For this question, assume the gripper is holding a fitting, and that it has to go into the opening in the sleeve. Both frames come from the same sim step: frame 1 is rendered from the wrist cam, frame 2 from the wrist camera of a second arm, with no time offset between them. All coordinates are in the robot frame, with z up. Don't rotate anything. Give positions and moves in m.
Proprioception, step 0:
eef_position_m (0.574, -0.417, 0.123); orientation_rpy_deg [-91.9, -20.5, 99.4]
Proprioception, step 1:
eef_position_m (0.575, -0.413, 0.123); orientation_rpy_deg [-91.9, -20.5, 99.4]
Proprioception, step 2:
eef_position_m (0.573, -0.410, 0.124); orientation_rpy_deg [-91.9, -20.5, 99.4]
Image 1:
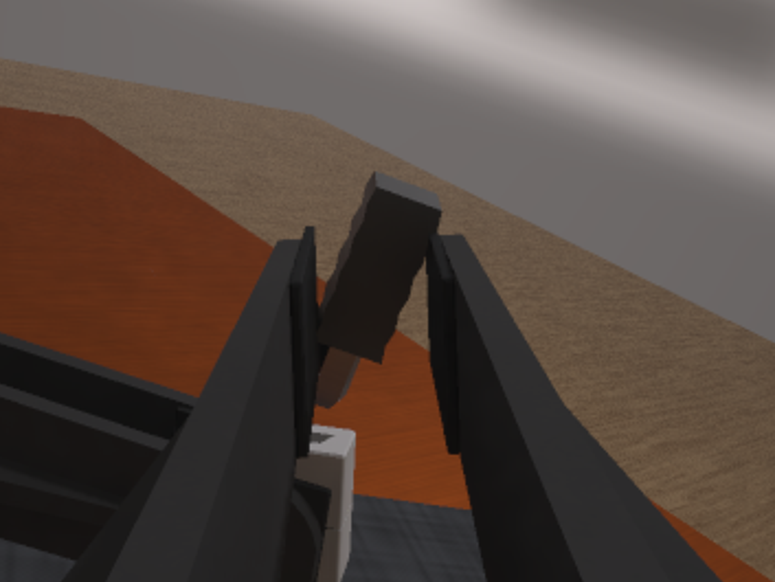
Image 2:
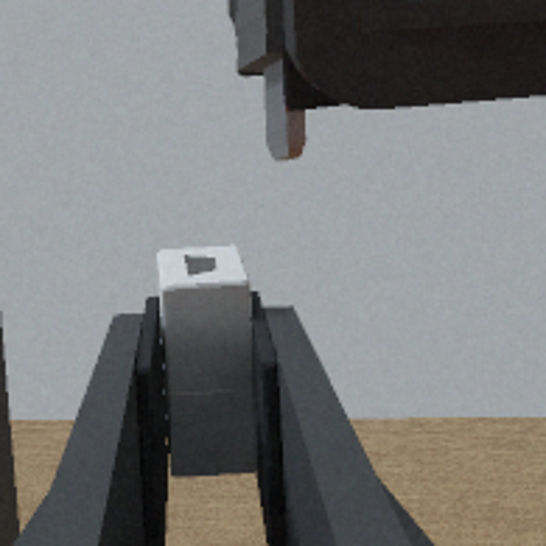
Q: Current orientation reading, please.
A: [-91.9, -20.5, 99.4]

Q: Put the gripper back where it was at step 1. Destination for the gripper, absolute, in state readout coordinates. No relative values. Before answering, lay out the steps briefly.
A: Now at (0.573, -0.410, 0.124)
Move by (0.002, -0.003, -0.001)
x: 0.573 + 0.002 = 0.575
y: -0.410 - 0.003 = -0.413
z: 0.124 - 0.001 = 0.123
Final answer: (0.575, -0.413, 0.123)
